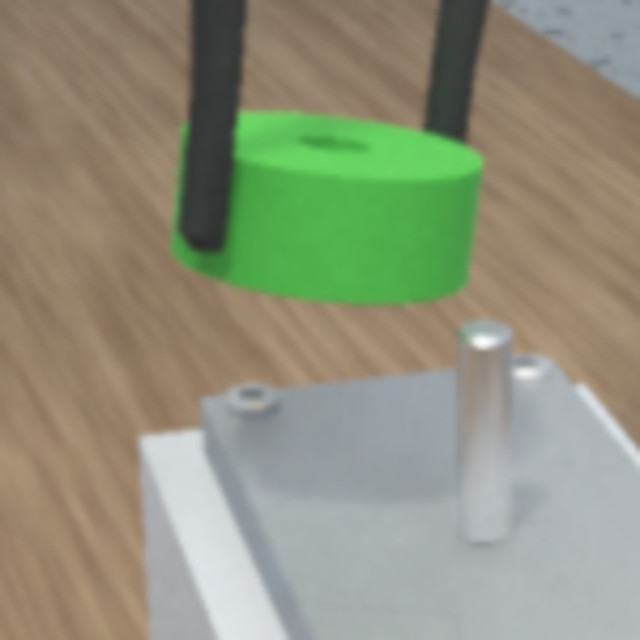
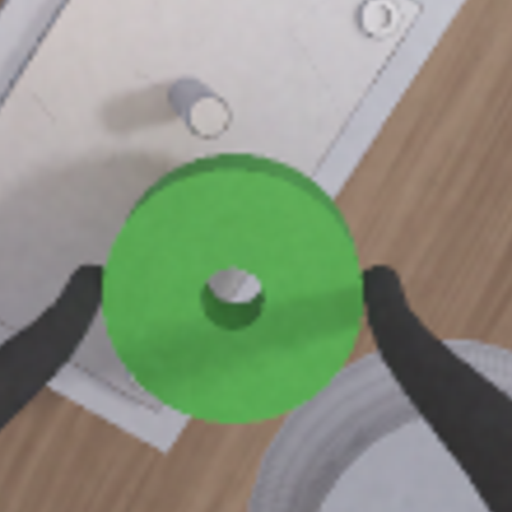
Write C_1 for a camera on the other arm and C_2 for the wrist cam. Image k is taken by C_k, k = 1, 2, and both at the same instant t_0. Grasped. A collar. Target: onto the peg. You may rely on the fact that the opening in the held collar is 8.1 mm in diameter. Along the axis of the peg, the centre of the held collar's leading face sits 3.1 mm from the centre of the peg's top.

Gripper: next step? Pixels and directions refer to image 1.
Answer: Tilt the collar's rear end 6.8° left and 7.7° toward the camera, pivoting on its leading end. Shift the collar 1.80 cm right and 1.16 cm toward the camera. Then slide it straight on.
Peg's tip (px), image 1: (484, 329)
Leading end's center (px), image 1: (320, 264)
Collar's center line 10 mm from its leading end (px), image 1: (329, 176)
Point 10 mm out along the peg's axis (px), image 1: (485, 242)
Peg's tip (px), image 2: (208, 116)
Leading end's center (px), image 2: (235, 273)
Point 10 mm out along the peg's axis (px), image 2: (218, 126)
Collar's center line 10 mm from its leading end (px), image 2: (233, 292)
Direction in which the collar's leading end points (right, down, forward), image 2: [-0.01, -0.23, 0.97]
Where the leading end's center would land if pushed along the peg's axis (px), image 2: (232, 268)
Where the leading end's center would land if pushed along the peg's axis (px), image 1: (320, 289)
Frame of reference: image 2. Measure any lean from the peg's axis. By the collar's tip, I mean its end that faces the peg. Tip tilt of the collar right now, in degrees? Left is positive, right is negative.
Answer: -10.3°
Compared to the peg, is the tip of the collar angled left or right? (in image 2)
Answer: Right.
